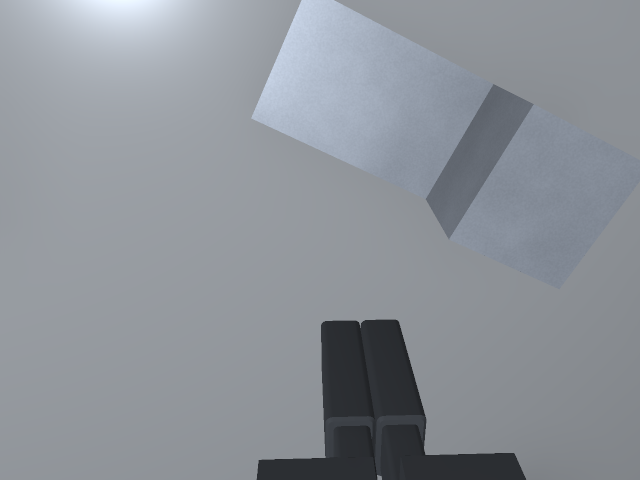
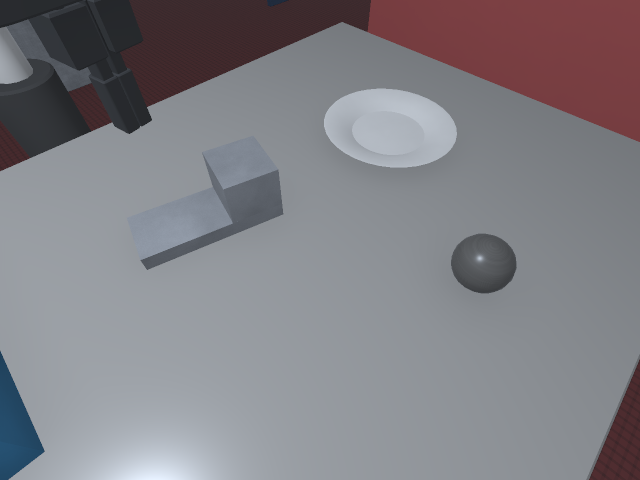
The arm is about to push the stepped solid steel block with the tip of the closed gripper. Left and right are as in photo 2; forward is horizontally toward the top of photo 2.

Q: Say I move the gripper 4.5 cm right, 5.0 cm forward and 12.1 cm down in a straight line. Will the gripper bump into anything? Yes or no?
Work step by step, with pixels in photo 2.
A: Path of the gripper's tip: (133, 123) to (253, 205)
Height above the table: 13.3 cm to 1.2 cm
After 8.9 cm, a finger hits the stepped solid steel block at (229, 186).
Answer: Yes
